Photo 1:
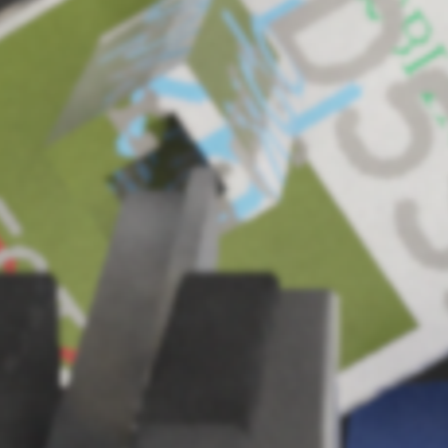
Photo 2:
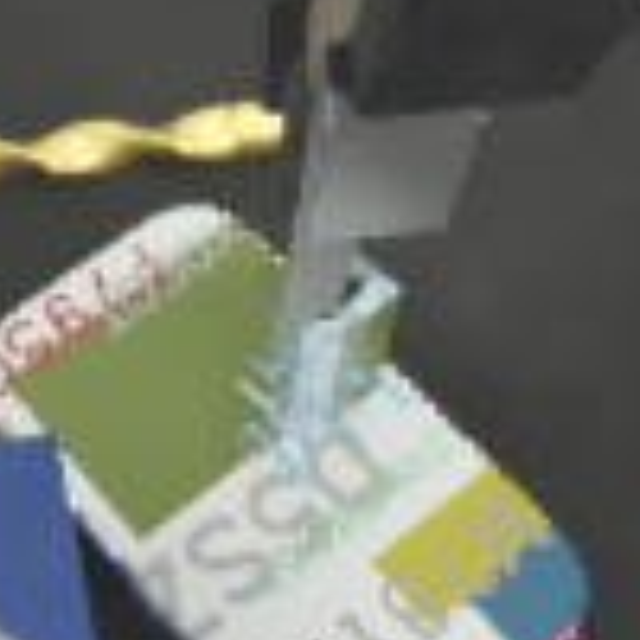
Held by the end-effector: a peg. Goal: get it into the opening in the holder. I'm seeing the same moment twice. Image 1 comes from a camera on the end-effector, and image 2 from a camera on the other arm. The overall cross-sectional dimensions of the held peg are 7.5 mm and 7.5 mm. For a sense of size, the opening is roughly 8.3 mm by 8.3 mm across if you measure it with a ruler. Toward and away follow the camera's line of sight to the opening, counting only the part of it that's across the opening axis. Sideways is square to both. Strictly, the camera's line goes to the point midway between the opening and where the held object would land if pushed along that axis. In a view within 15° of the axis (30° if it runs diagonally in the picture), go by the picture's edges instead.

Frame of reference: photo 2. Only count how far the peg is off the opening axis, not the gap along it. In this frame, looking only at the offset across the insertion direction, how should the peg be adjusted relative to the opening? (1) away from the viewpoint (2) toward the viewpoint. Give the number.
1
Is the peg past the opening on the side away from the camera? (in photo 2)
No
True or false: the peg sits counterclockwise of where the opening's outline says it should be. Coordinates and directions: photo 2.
False.
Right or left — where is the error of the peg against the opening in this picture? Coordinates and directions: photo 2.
Left
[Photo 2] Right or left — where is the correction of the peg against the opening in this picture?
Right
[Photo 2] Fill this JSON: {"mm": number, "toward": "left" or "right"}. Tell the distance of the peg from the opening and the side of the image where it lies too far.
{"mm": 2.5, "toward": "left"}
